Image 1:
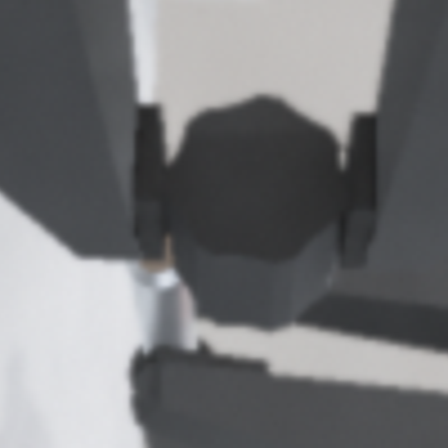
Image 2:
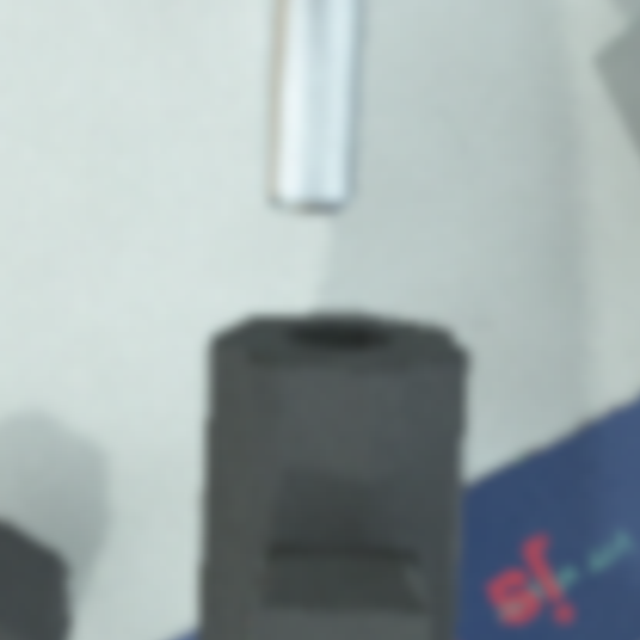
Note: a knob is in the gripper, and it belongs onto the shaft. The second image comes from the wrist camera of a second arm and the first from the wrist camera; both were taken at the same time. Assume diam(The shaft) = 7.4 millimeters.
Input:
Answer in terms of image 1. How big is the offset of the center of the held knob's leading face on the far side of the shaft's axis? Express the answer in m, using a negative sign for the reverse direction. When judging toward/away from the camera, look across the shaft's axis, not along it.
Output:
-0.004
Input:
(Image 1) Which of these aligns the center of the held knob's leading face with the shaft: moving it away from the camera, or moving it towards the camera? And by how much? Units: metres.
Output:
0.004 m away
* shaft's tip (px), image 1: (157, 253)
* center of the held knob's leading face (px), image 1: (254, 258)
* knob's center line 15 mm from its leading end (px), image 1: (256, 204)
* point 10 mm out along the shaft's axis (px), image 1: (152, 220)
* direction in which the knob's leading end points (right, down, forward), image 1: [-0.08, 0.32, 0.94]
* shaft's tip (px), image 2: (306, 209)
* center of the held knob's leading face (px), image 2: (340, 336)
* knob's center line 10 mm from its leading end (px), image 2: (333, 481)
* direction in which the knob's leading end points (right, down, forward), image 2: [0.05, -1.00, -0.05]
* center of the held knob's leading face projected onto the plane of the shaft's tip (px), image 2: (344, 237)
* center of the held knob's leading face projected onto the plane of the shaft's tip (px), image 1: (253, 279)
